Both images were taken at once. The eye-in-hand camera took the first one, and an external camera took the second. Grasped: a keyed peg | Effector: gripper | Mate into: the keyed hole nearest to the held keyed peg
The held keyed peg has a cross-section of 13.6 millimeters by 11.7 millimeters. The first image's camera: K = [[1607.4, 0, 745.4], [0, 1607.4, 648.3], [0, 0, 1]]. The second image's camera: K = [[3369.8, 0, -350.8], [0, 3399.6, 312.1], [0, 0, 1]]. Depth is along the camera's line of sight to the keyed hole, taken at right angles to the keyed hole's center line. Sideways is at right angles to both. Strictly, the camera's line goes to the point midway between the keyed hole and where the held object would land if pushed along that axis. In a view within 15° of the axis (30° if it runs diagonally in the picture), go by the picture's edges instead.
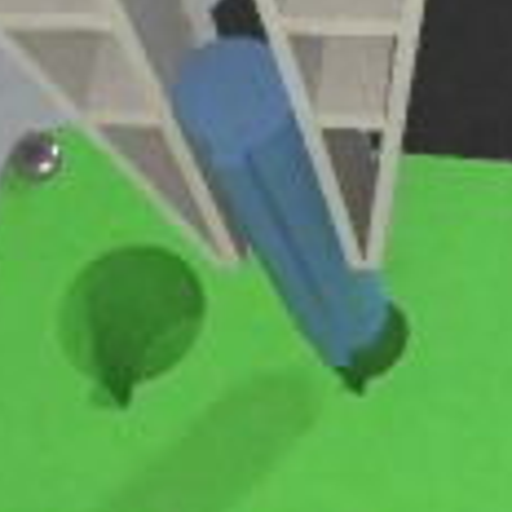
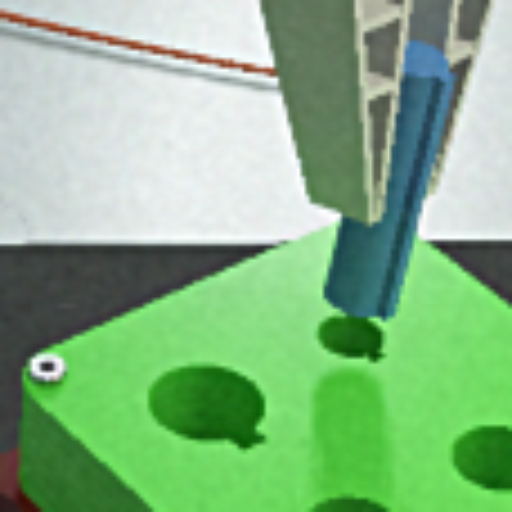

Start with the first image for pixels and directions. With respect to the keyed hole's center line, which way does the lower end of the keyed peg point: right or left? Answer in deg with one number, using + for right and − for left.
-6
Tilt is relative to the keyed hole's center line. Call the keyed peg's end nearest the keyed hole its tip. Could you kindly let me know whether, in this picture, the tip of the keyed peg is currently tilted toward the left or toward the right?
The tip is tilted toward the left.
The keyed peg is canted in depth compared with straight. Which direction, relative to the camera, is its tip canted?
Away from the camera
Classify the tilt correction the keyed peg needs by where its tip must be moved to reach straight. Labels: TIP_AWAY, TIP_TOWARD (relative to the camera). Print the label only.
TIP_TOWARD
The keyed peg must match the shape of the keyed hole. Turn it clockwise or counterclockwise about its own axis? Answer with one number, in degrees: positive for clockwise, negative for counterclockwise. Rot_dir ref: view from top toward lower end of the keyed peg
9
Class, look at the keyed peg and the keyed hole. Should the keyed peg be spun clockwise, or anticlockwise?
clockwise
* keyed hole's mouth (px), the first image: [362, 337]
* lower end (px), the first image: [339, 308]
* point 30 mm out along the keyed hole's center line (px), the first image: [274, 224]
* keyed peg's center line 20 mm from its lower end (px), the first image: [303, 233]
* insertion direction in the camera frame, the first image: [0.10, 0.23, 0.97]
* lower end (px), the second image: [356, 297]
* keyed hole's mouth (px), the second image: [350, 335]
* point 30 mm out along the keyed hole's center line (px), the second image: [367, 200]
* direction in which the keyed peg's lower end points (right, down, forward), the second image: [-0.08, 0.82, 0.57]
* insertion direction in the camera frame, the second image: [0.04, 0.77, 0.64]
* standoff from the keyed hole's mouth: 8.7 mm
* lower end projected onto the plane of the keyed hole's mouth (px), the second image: [351, 336]
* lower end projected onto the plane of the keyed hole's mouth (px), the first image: [363, 338]
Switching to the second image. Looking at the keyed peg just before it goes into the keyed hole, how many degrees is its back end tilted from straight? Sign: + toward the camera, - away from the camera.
-6°
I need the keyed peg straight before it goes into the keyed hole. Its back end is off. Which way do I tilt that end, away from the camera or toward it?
Toward the camera.
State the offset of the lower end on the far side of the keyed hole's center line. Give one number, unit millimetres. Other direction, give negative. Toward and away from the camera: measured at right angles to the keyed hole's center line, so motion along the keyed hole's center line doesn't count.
-0.1
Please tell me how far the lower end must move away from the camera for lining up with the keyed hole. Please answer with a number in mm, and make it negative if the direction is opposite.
0.1
